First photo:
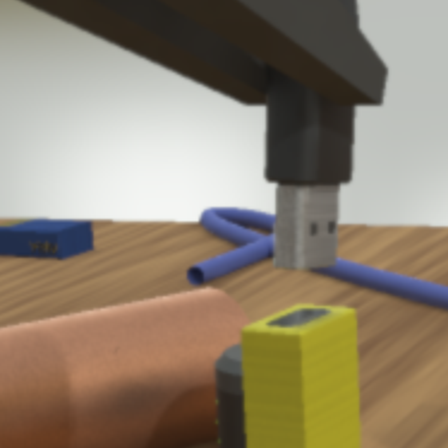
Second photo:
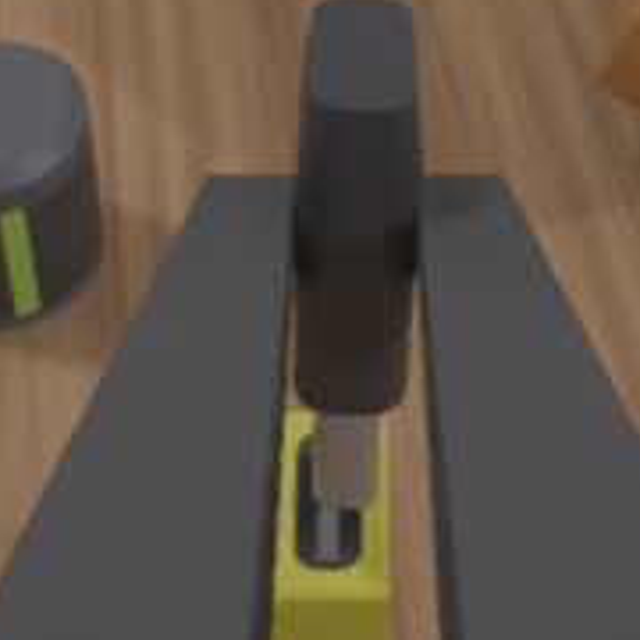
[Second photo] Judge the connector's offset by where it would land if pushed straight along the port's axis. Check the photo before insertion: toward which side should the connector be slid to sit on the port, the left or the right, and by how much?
The left, 1 mm
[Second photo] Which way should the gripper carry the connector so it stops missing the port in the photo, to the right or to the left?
It should carry it to the left.
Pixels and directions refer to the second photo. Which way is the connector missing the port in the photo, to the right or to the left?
It's missing it to the right.
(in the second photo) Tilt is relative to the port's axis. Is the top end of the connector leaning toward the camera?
No
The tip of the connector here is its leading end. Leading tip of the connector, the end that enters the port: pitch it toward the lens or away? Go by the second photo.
Away
